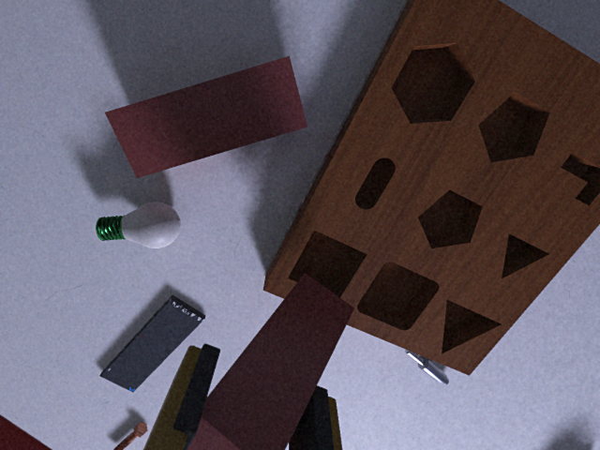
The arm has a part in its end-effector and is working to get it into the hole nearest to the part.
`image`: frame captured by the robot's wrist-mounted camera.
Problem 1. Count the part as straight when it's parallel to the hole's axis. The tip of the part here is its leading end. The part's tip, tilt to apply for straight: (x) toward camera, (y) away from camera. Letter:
y

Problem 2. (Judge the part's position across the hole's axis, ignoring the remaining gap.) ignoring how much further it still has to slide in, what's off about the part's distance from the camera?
it's too far

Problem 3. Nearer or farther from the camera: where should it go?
nearer

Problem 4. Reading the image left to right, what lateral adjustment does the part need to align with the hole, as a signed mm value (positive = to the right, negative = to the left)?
+7.6 mm

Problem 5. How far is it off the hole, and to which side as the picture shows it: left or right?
7.6 mm to the left

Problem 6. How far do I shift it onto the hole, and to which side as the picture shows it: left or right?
7.6 mm to the right

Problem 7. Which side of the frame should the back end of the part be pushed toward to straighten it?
Right

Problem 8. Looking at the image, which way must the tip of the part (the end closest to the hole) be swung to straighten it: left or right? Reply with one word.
left

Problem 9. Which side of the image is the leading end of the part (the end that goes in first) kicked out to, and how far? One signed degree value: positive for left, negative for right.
-27°
